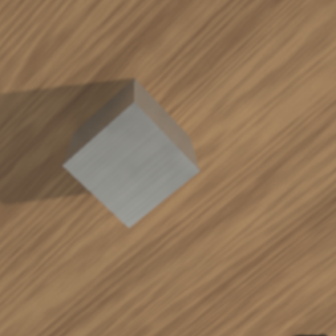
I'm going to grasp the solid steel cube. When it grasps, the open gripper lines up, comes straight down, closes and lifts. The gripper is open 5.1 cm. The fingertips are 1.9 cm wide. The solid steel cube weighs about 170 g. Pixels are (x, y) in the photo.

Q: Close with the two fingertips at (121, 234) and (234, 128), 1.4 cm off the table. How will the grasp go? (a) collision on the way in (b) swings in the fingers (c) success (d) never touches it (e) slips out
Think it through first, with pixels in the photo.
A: Way in: clear.
The fingers overlap it by 1.3 cm from their tips.
Width at the pads: 2.7 cm
Once gripped, the pads press on it head-on.
Weight: about 170 g
Center of mass: (131, 150), 1.3 cm horizontally from the middle of where it's gripped
The pads can hold that.
Answer: c
